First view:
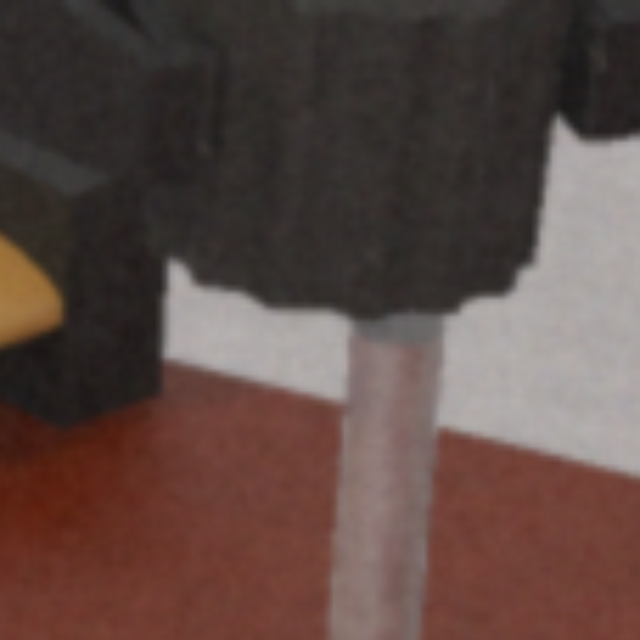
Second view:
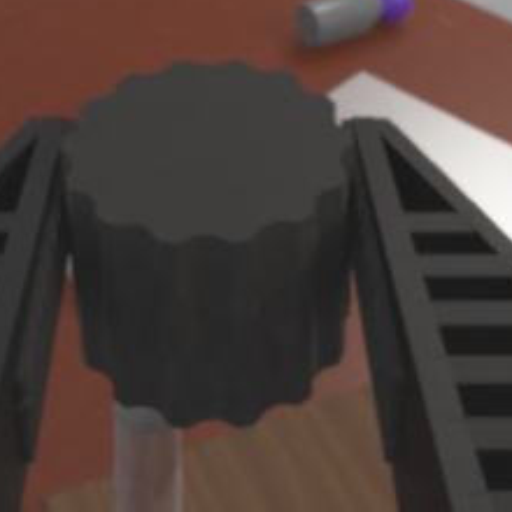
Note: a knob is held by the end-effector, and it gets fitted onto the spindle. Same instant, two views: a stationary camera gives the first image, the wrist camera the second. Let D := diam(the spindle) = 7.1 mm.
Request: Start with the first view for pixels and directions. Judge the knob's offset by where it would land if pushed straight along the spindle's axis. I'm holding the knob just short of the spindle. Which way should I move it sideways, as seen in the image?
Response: Right.
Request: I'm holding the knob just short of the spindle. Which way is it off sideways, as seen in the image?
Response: Left.
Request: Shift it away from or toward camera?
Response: Away
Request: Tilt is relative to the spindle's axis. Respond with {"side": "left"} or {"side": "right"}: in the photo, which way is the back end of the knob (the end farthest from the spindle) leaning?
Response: {"side": "right"}
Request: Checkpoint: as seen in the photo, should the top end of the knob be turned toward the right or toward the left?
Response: left
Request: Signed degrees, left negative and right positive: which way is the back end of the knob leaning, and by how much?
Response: +2.4°
